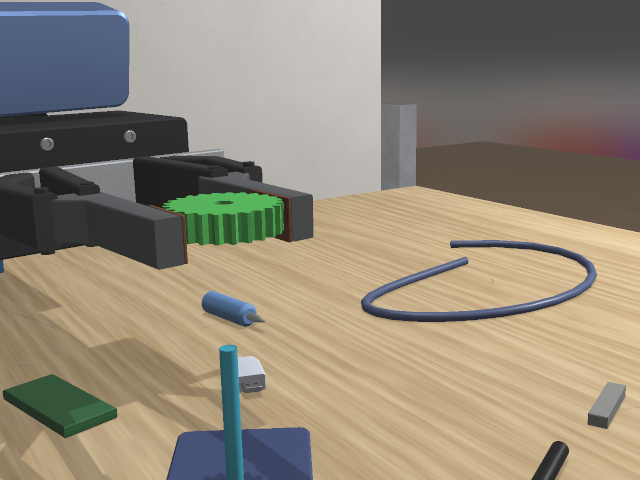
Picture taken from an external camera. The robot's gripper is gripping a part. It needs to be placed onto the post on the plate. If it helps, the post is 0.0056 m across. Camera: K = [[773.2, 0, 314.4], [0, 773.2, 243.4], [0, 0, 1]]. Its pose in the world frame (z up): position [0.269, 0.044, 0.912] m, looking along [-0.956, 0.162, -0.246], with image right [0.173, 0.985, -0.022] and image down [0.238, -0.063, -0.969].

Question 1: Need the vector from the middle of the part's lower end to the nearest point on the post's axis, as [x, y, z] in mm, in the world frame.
[2.9, -0.9, 0.0]
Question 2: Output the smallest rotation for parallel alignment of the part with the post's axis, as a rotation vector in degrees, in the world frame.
[0, 0, 0]
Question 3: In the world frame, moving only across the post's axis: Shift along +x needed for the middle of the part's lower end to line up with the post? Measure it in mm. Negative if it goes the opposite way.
+3
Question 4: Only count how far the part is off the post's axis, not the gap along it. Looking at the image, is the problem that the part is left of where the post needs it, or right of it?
It's right of it.
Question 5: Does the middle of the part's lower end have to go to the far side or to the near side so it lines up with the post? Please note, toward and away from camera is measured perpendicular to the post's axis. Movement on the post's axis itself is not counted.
Near side
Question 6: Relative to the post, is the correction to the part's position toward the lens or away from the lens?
Toward the lens
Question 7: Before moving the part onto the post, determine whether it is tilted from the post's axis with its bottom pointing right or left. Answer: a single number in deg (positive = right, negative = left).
0
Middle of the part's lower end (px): (224, 231)
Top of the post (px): (228, 348)
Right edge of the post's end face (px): (237, 347)
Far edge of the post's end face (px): (228, 344)
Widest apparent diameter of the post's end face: 18 px
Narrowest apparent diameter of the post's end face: 7 px
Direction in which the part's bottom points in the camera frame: [0.01, 0.97, 0.24]
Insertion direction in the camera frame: [0.02, 0.97, 0.25]
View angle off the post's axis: 68°
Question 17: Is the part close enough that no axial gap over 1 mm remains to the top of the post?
No
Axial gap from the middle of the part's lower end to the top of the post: 37 mm
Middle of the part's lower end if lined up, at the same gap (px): (222, 233)
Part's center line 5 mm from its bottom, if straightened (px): (223, 215)
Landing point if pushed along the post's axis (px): (230, 344)
